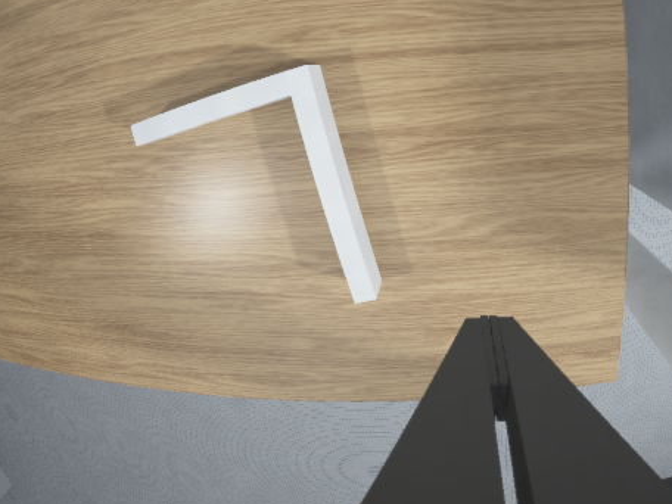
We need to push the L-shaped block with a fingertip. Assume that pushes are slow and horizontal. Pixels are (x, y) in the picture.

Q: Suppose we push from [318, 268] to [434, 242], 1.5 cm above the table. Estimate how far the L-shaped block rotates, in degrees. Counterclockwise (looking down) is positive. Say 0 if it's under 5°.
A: 30

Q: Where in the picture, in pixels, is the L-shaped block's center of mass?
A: [279, 150]

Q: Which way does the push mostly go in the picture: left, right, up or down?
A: right
